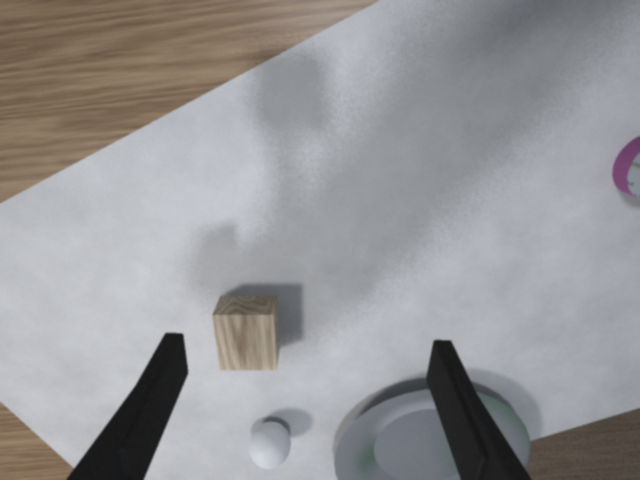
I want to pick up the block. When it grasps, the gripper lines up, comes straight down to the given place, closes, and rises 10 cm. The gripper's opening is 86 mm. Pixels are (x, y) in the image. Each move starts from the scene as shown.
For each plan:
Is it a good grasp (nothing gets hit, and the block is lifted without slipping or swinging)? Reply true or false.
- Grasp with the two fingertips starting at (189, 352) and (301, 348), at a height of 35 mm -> false
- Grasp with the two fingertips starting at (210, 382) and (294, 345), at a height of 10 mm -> false
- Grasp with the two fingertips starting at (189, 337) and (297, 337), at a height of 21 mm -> true
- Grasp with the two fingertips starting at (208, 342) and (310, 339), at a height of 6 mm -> true
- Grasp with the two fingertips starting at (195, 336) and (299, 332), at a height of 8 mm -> true
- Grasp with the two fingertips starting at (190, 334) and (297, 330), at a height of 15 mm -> true
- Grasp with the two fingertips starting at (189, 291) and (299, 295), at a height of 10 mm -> false
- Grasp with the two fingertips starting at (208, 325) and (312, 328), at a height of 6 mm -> true
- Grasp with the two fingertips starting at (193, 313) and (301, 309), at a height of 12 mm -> true
